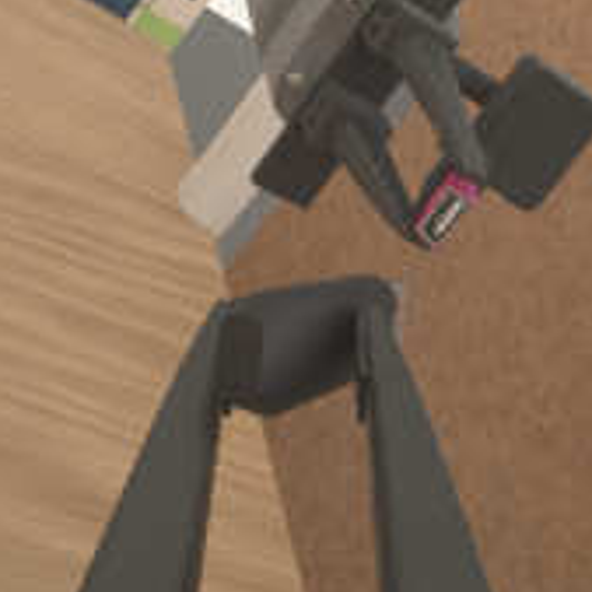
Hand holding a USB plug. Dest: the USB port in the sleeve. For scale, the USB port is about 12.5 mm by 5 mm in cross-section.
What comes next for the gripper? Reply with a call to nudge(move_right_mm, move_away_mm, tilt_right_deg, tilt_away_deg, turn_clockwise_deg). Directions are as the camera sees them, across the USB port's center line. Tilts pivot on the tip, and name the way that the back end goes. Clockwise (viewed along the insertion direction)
nudge(4.1, -2.1, 18, 13, 33)
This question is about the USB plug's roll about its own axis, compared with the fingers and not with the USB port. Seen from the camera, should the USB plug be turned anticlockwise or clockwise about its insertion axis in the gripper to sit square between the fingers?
Anticlockwise
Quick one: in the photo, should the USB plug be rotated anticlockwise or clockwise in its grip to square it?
It should be rotated anticlockwise in its grip.
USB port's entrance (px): [444, 217]
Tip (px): [394, 315]
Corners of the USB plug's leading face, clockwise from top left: [386, 277], [409, 282], [402, 353], [379, 347]
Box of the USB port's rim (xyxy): [420, 191, 468, 244]
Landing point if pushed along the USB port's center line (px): [425, 219]
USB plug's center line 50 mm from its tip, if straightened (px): [334, 500]
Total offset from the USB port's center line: 0.0046 m
